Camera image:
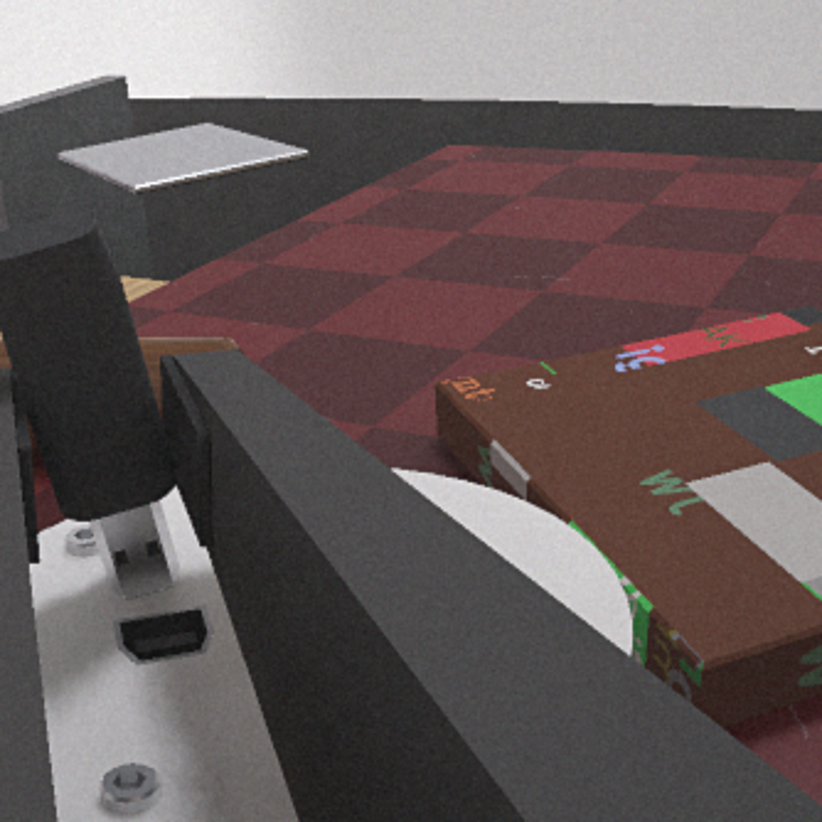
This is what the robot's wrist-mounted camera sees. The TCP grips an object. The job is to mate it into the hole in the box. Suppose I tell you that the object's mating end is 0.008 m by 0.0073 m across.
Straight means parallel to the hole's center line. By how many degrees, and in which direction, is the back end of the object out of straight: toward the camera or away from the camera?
4°, toward the camera
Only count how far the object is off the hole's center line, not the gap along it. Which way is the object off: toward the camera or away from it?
Away from the camera, 11.5 mm.
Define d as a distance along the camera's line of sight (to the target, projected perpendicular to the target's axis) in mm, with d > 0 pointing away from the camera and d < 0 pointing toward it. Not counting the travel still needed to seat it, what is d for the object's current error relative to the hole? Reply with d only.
11.5
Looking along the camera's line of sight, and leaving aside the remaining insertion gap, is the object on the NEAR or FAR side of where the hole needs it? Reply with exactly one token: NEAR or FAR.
FAR
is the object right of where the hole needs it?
no
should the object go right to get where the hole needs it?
yes
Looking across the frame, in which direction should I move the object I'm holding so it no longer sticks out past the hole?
To the right.
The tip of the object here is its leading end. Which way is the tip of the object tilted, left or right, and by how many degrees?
Right, 8 degrees
